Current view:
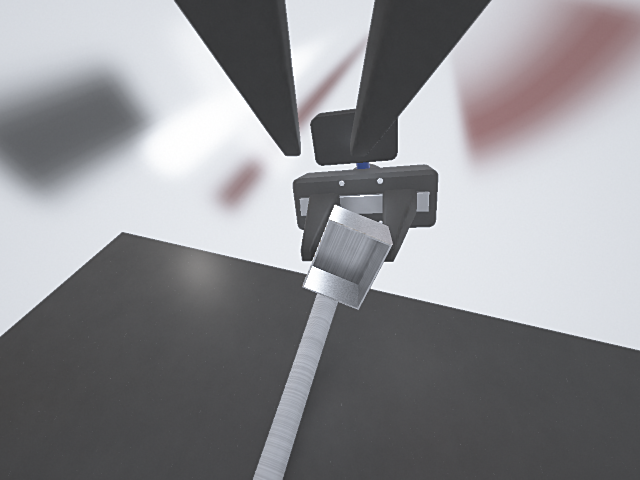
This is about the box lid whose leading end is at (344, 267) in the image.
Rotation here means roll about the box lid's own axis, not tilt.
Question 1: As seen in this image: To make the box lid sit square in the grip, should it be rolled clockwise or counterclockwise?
counterclockwise

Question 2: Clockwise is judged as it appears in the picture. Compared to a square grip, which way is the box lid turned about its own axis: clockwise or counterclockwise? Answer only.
clockwise

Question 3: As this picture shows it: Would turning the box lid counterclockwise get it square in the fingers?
yes

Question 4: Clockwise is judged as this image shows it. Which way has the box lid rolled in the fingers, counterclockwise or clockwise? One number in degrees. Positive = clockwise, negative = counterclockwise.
26
